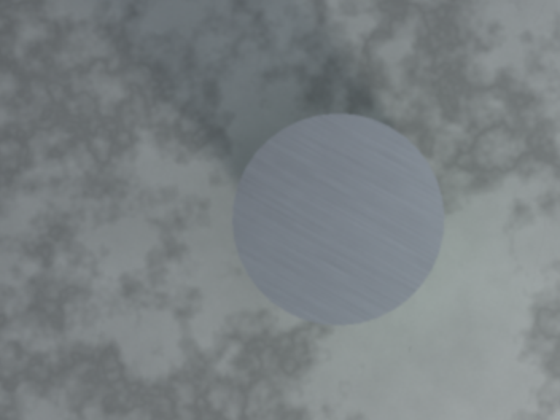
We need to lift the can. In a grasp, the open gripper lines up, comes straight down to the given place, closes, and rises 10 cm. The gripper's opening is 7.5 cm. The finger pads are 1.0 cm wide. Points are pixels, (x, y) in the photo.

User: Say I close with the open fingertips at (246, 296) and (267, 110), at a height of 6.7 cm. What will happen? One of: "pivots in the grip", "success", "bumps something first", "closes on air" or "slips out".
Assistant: slips out
